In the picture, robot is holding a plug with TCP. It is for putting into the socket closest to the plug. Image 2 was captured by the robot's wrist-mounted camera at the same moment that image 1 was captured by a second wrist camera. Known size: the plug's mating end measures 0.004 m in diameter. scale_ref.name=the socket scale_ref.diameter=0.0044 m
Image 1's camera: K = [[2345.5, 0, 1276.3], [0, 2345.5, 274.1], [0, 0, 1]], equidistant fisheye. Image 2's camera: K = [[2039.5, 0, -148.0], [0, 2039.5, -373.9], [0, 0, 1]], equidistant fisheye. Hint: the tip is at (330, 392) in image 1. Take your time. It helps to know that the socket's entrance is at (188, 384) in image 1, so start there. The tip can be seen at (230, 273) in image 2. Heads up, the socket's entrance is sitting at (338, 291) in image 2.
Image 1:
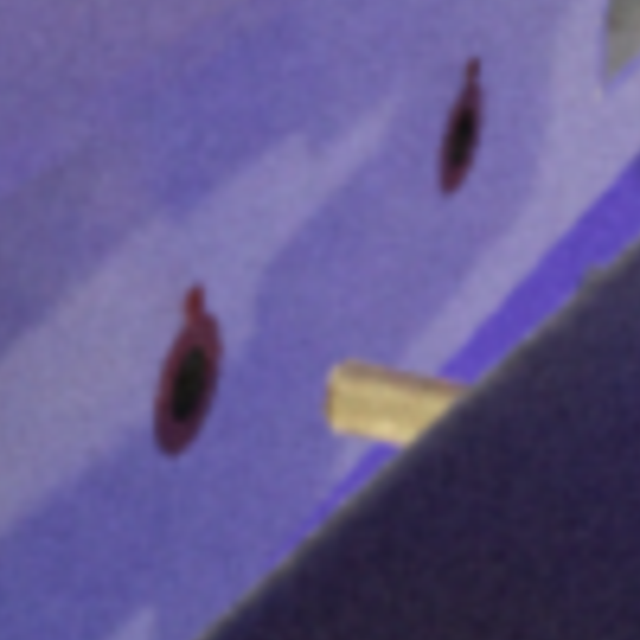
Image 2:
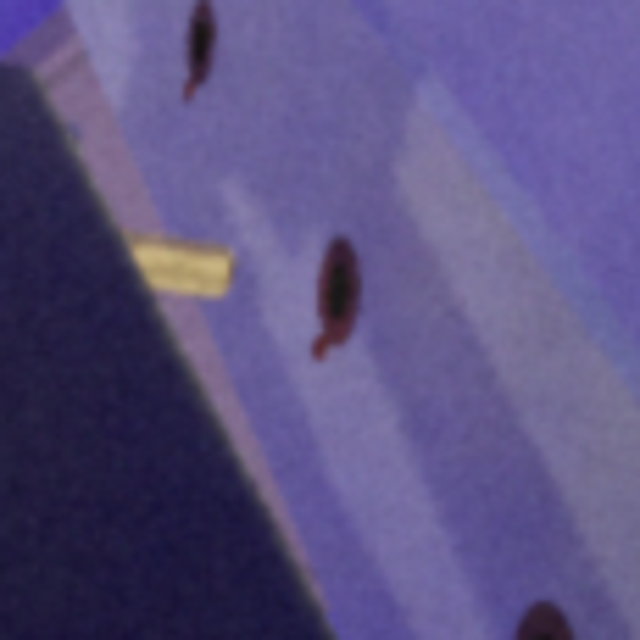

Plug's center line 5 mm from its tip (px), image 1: (418, 411)
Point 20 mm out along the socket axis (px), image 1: (524, 482)
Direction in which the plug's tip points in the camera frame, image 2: [0.98, 0.17, -0.05]
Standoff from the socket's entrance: 7 mm
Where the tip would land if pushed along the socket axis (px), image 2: (326, 275)
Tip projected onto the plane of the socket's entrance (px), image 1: (211, 357)
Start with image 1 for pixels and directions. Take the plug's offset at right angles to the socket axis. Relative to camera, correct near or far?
Near
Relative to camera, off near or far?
Far
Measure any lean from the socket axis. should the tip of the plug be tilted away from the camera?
yes
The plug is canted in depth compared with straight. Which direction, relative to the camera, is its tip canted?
Toward the camera
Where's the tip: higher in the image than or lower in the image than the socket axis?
Higher
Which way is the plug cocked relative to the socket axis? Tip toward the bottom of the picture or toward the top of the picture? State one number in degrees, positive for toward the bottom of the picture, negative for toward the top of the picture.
4
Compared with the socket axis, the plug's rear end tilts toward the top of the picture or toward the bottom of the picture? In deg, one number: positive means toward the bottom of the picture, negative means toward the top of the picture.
-4
